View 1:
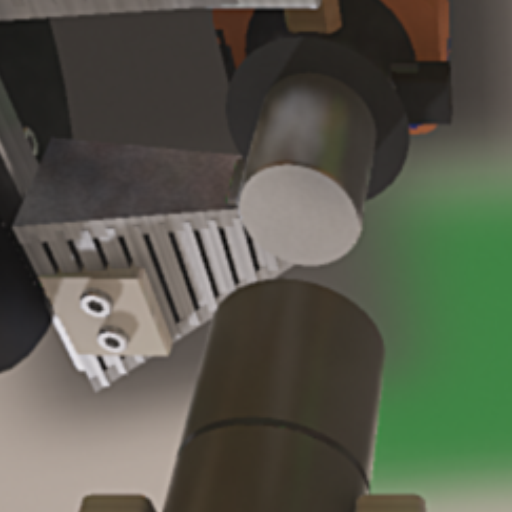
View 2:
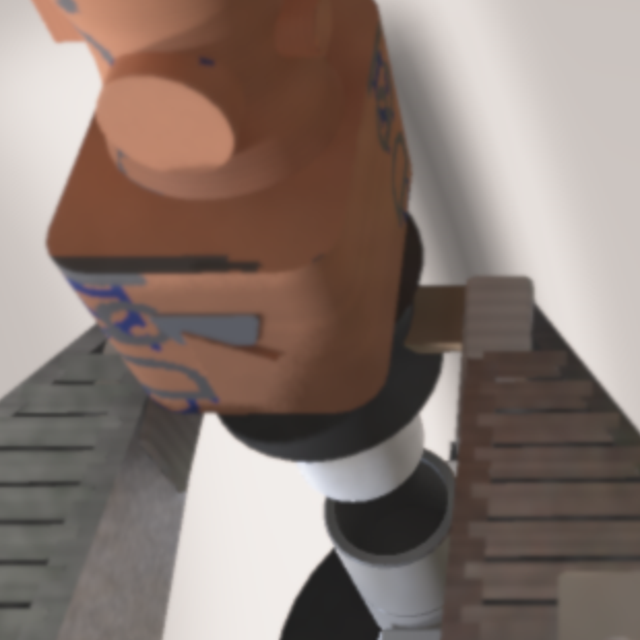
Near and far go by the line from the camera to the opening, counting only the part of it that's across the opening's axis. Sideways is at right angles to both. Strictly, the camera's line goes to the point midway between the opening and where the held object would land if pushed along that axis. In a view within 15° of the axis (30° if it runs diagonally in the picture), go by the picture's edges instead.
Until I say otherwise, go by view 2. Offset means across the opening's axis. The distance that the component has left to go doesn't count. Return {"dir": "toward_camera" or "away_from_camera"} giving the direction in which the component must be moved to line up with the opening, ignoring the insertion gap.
{"dir": "away_from_camera"}
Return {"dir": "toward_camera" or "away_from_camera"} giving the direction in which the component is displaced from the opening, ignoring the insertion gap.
{"dir": "toward_camera"}
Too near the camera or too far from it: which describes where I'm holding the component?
Too near the camera.
